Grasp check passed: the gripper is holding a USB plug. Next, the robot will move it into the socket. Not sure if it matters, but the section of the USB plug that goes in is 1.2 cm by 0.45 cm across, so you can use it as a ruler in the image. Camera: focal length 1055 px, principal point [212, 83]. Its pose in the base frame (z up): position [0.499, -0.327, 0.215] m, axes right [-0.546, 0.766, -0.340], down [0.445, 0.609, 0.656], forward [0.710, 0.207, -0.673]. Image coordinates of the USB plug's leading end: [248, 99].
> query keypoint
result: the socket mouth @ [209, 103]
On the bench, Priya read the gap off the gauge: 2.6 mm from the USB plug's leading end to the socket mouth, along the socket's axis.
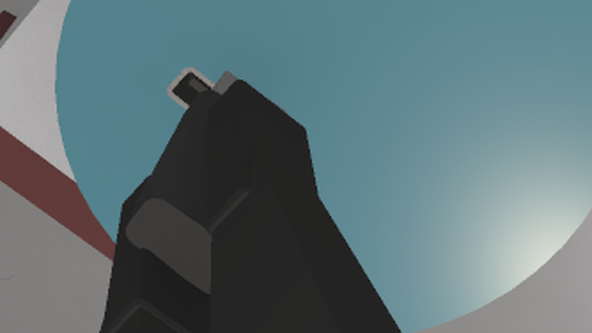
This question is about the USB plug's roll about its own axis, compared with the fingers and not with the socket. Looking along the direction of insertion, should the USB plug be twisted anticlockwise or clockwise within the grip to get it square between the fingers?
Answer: clockwise
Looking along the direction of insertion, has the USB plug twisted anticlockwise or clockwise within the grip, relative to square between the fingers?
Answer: anticlockwise
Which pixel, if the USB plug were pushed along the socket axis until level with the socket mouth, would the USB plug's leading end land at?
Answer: [249, 93]
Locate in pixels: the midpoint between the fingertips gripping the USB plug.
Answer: [212, 168]
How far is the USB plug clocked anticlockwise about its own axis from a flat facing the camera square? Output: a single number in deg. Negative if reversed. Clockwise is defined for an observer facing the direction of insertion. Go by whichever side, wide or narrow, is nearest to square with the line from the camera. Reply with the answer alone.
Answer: -13
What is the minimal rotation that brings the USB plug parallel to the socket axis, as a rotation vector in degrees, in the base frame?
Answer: [-5, -6, -2]
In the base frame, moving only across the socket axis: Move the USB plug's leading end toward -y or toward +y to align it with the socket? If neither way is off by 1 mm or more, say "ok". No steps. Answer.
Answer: -y
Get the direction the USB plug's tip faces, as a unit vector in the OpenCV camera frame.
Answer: [0.21, -0.41, 0.89]
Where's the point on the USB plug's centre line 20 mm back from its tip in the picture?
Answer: [224, 156]
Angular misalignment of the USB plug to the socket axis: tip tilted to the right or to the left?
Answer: right
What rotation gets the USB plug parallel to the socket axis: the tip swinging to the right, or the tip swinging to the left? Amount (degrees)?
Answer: left, 8 degrees
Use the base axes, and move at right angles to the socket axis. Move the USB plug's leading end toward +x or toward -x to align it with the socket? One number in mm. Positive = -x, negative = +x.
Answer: -5.4
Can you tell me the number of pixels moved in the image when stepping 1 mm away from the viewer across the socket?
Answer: 5.4
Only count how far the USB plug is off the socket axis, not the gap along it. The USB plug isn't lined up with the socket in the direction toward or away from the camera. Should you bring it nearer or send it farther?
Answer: Farther
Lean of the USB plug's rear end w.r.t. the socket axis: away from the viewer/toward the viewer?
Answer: away
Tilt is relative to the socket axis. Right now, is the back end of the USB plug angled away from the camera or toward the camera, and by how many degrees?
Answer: Away from the camera, 2 degrees
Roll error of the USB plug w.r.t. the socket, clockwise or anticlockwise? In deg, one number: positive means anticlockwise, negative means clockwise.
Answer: 7
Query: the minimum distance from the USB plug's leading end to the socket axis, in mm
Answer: 7.1 mm
